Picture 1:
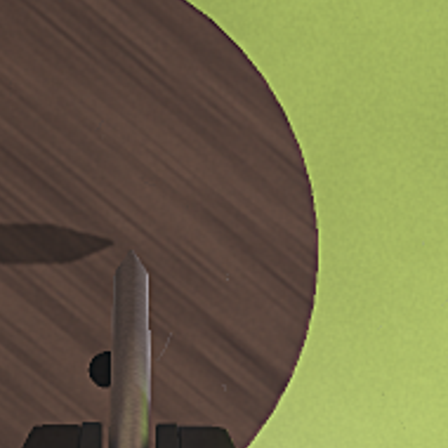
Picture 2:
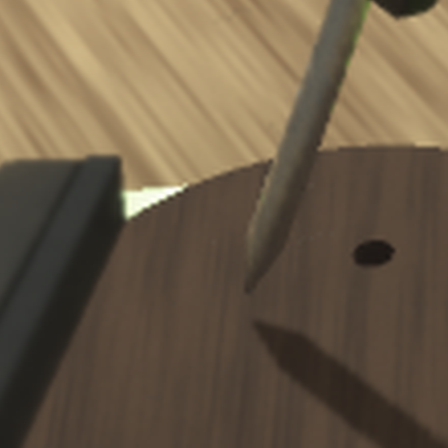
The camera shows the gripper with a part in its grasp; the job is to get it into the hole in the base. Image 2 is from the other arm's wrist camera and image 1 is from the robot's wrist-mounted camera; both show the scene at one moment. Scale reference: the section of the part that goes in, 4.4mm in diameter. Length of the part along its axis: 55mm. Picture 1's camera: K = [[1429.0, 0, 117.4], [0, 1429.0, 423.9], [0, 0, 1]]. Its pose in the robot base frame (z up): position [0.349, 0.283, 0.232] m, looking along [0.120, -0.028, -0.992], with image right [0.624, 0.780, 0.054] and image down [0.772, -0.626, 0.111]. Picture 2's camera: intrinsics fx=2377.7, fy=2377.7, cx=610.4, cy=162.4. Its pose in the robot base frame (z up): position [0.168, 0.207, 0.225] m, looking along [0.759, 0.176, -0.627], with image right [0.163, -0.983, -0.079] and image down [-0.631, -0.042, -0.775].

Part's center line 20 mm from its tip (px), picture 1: [130, 339]
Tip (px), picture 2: [247, 293]
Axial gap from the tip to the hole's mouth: 2.1 mm
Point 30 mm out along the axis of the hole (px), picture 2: [333, 43]
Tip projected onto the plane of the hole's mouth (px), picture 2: [250, 307]
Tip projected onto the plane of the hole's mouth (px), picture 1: [130, 251]
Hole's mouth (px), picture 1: [107, 370]
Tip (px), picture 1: [131, 251]
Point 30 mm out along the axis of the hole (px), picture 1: [120, 390]
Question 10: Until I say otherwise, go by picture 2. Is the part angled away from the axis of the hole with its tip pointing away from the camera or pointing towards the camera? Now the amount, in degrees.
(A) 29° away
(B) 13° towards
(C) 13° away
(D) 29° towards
B
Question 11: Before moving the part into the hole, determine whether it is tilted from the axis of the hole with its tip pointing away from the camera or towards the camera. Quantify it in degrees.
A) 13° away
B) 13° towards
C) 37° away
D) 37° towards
B
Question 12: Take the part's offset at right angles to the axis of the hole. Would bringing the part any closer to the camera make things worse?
Yes
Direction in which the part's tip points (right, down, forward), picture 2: [-0.35, 0.88, 0.33]
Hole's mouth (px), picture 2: [373, 253]
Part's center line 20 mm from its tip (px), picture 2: [302, 136]
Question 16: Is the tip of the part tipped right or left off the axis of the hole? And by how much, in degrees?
Left, 29°
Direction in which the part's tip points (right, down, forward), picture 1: [0.01, -0.61, 0.80]
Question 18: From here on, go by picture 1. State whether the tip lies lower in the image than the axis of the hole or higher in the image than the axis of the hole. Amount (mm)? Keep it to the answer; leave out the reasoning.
Higher, 15.2 mm
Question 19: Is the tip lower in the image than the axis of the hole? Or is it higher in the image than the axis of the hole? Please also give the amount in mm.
Higher, 15.2 mm
